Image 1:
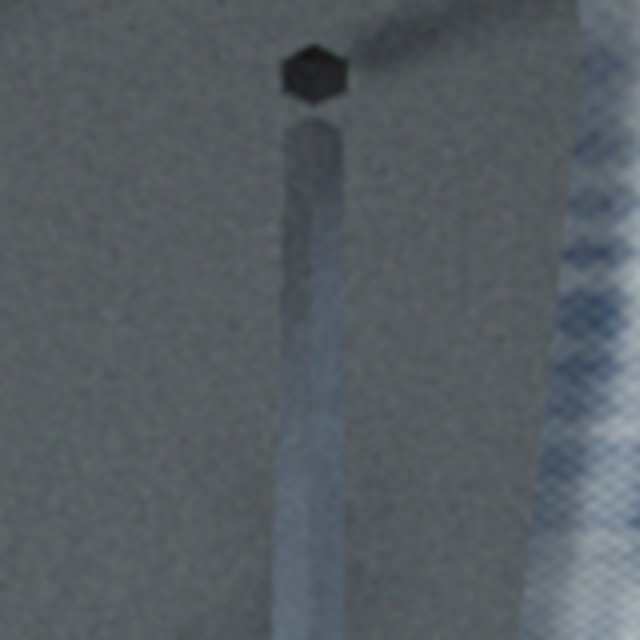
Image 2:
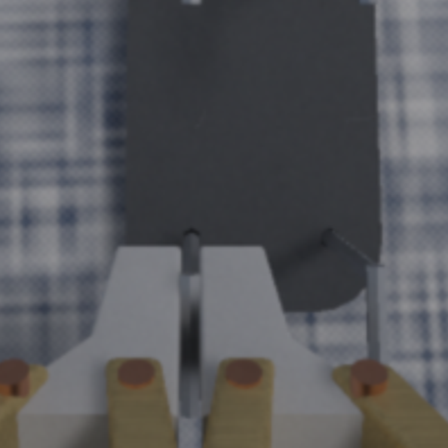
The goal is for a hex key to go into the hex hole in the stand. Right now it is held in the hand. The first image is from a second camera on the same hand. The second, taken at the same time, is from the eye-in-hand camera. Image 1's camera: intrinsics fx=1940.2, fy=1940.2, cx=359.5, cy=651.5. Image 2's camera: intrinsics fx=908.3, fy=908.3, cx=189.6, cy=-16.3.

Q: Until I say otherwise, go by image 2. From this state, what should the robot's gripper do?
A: It's lined up and straight, so guide it straight in.
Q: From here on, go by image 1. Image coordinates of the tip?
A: (314, 138)
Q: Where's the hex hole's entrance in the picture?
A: (315, 76)
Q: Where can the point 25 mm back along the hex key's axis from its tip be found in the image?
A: (309, 535)
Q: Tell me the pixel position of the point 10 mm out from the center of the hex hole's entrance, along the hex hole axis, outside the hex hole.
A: (312, 211)
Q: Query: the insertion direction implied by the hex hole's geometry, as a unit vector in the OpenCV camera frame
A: [0.00, -0.81, 0.58]
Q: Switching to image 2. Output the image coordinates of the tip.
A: (191, 240)
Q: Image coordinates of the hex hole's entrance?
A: (191, 238)
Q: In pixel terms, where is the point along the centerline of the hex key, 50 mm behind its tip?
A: (189, 286)
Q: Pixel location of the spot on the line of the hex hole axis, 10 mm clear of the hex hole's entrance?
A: (191, 244)
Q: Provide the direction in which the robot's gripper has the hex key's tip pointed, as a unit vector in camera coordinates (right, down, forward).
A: [0.01, 0.15, 0.99]
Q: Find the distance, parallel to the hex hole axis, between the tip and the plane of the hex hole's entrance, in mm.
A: 4.6 mm
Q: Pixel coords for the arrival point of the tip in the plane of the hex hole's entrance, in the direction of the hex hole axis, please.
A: (191, 237)
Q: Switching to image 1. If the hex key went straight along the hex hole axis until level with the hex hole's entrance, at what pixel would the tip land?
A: (315, 78)
